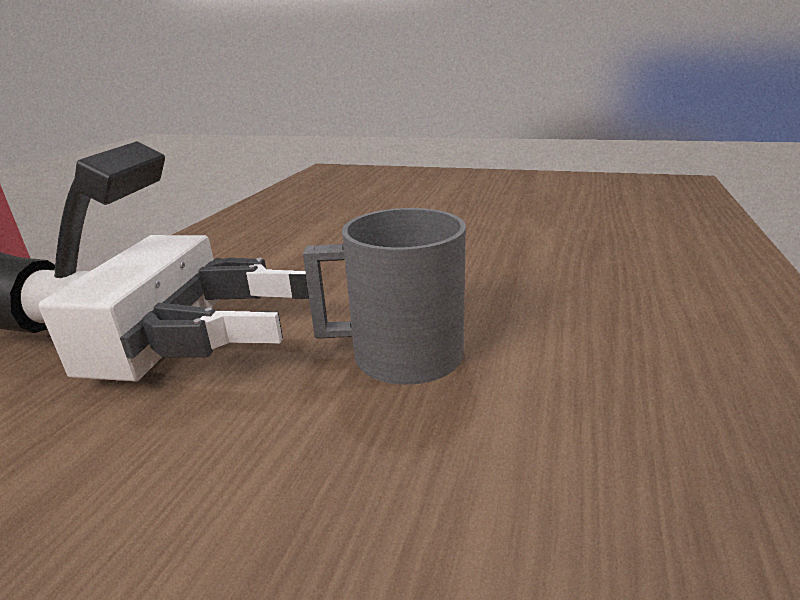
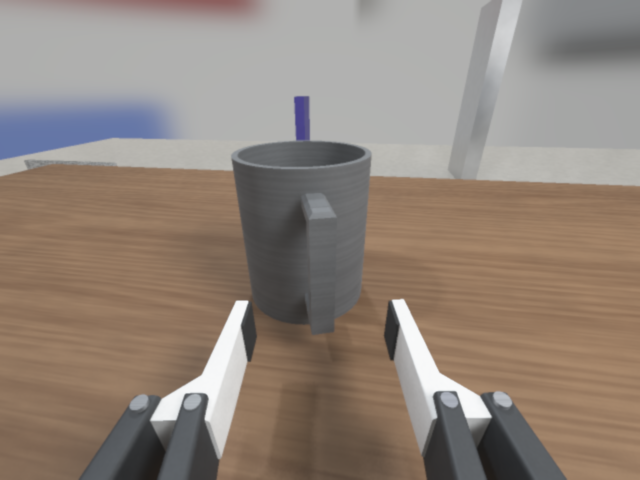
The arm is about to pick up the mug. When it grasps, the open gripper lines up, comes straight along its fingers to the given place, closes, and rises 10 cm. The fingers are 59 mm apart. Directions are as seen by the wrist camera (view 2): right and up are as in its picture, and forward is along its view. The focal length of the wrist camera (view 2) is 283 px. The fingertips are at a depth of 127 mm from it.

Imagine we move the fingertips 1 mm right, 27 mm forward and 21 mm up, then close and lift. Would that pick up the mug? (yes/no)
yes

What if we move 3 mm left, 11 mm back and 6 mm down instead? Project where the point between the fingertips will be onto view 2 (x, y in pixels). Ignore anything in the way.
[314, 341]

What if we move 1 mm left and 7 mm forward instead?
[317, 313]
